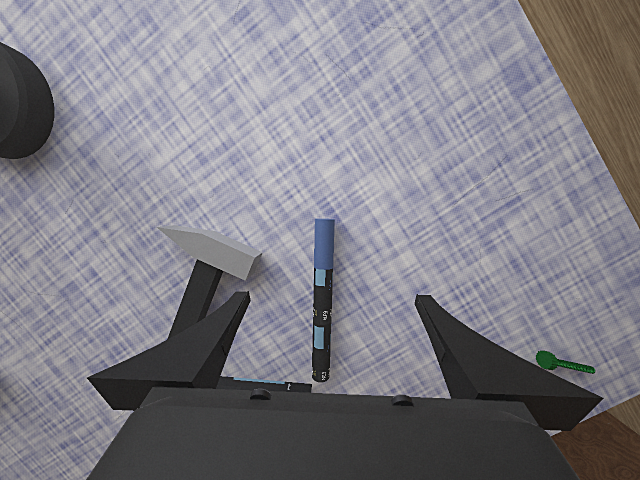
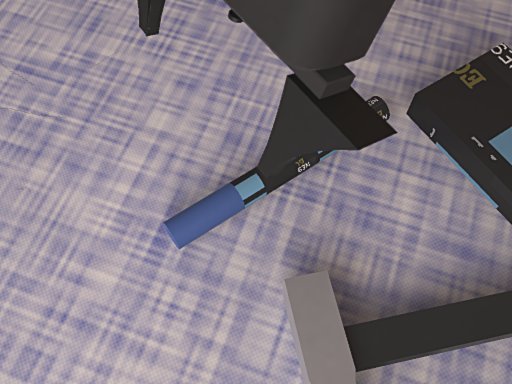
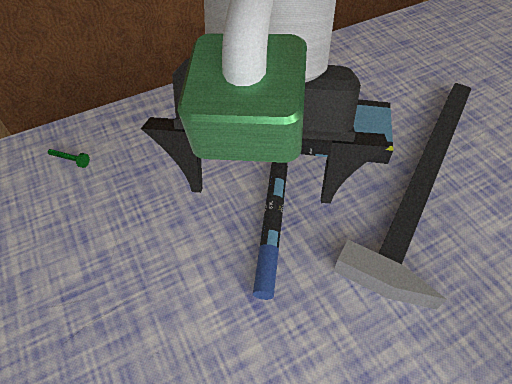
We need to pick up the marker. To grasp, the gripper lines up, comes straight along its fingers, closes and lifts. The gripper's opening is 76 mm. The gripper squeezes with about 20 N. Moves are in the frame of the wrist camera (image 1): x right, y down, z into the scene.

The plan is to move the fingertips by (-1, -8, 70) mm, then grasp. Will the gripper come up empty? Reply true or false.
true

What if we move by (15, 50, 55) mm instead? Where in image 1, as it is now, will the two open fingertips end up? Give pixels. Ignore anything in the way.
(295, 347) and (404, 350)

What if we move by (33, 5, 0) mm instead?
(320, 306) and (488, 310)

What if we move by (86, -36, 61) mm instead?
(392, 226) and (500, 226)

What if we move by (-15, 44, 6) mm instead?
(222, 381) and (378, 387)
